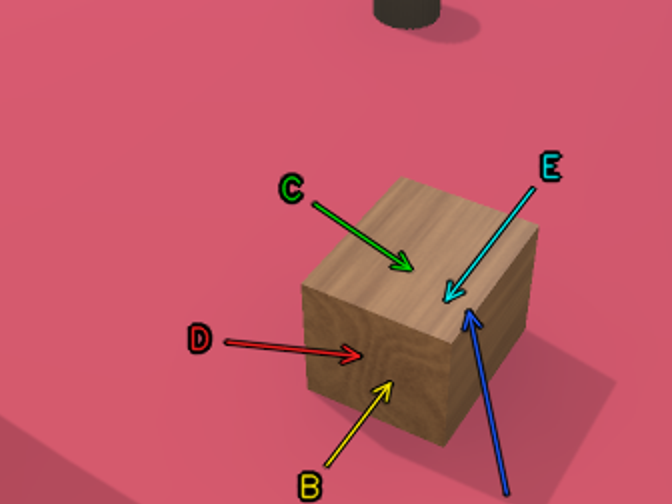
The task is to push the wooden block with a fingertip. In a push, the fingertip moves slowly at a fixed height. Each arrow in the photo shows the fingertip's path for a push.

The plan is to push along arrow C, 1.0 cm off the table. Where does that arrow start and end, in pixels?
From [314, 204] to [409, 269]

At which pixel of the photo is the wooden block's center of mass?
[421, 308]

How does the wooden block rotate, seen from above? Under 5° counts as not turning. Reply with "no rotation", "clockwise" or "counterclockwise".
clockwise
